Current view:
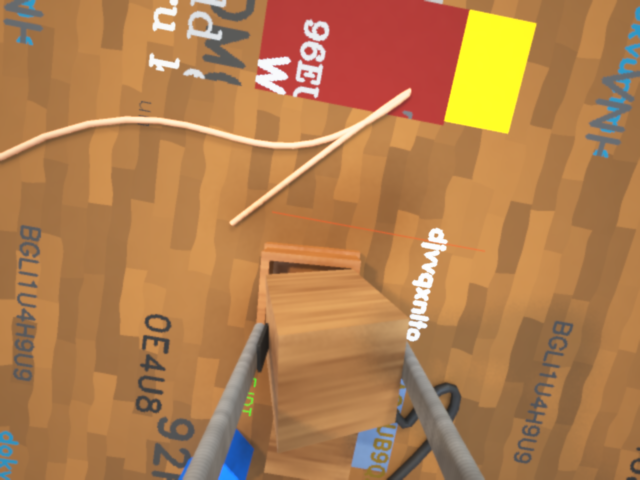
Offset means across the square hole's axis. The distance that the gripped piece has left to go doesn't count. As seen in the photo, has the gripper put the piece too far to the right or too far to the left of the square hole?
It has put it too far to the right.
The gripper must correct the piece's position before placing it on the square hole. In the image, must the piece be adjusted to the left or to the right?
To the left
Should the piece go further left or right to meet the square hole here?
left
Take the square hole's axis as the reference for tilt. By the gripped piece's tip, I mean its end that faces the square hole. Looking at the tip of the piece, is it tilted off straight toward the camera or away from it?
Toward
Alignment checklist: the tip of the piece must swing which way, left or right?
right
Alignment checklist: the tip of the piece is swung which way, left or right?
left
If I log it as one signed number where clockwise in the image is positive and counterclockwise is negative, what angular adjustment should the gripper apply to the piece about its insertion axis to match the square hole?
4.2°
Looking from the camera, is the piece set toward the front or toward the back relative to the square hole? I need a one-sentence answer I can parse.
It is set toward the front.
